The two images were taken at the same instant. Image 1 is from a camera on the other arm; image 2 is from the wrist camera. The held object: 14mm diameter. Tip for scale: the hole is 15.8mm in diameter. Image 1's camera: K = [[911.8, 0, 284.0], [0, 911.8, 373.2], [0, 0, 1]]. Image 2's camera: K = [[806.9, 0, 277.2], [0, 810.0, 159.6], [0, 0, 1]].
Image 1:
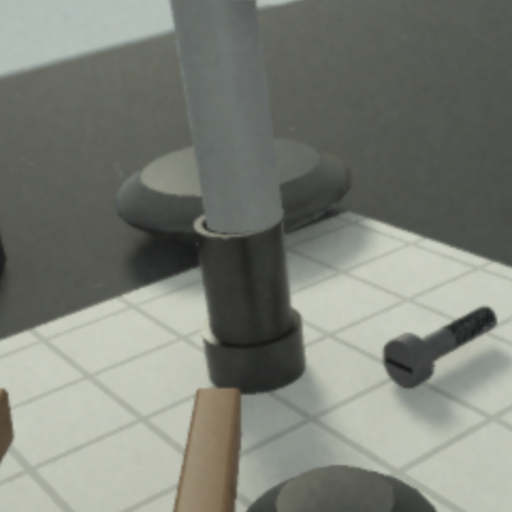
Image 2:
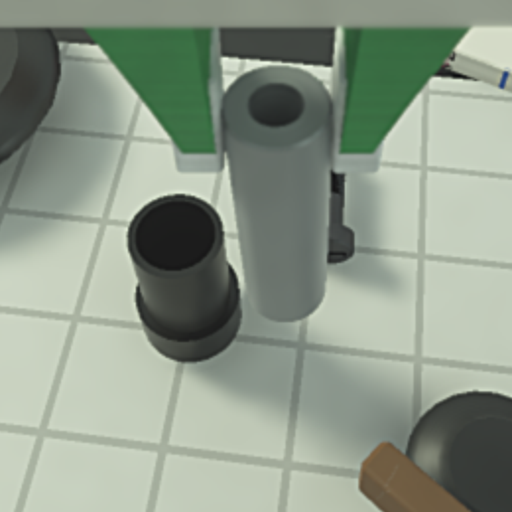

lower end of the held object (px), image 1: [244, 219]
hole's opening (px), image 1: [238, 220]
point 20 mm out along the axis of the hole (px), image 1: [226, 126]
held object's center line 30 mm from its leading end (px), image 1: [219, 47]
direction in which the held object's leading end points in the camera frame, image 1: [0.12, 0.87, 0.48]
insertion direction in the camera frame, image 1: [0.10, 0.86, 0.50]
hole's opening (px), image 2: [175, 234]
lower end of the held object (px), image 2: [285, 284]
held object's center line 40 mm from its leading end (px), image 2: [278, 146]
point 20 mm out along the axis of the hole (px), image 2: [162, 176]
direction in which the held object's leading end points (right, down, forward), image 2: [0.03, 0.58, 0.81]
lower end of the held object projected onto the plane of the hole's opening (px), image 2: [285, 309]
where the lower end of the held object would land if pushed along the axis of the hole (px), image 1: [250, 268]
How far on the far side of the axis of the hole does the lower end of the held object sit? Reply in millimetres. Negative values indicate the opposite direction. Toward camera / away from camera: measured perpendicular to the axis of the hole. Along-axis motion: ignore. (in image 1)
-26.5
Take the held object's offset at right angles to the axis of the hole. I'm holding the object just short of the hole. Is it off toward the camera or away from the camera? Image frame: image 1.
It's off toward the camera.
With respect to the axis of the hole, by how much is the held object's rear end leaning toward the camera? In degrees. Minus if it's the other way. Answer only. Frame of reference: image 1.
-1.2
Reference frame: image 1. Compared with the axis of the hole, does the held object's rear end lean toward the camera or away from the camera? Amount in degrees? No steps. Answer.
away, 1.2°
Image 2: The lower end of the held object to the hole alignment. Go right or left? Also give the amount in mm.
left, 19.0 mm
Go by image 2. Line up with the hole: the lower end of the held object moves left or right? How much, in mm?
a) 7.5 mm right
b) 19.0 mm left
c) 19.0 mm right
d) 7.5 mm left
b
